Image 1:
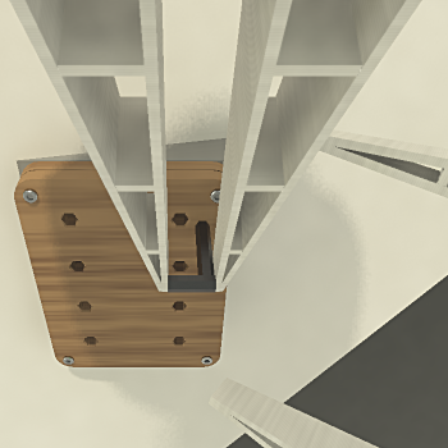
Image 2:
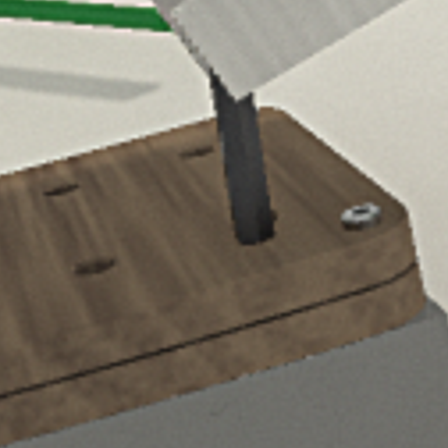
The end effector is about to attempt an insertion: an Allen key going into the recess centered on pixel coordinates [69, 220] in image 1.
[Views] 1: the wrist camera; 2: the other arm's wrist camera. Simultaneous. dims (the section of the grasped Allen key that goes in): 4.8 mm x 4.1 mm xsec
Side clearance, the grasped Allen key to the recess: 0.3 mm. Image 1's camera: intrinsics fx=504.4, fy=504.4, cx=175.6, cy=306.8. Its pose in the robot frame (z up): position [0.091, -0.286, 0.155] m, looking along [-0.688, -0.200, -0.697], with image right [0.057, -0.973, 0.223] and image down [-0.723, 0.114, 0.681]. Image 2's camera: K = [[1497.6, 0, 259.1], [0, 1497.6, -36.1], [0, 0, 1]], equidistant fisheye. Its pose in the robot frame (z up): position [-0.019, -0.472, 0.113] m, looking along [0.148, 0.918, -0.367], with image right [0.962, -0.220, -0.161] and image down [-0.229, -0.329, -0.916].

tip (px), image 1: (202, 225)
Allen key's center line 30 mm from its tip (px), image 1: (206, 281)
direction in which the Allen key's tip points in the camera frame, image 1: [0.00, -0.64, 0.76]
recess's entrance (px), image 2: (198, 150)
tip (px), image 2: (255, 239)
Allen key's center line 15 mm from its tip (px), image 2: (234, 110)
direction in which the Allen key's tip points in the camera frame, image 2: [0.15, 0.98, 0.14]
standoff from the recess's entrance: 0.3 mm
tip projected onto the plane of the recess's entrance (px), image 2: (256, 241)
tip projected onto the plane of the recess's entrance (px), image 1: (202, 225)

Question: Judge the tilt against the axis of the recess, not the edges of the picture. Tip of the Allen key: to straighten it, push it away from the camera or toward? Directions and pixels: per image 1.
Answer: Toward

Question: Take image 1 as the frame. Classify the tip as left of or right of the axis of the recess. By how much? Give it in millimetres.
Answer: right, 43.0 mm

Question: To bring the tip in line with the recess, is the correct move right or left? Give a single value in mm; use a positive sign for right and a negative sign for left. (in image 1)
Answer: -43.0

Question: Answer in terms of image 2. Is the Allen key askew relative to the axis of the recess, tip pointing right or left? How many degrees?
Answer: left, 4°

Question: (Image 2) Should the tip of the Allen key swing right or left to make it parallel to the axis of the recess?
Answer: right

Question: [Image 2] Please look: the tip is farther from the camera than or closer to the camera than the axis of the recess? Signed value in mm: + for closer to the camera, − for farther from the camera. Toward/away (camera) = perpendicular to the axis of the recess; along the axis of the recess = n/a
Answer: +42.9

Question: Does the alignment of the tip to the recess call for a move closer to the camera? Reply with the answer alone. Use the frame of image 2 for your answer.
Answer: no

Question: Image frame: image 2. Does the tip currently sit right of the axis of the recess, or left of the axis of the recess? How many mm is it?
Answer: right, 4.3 mm
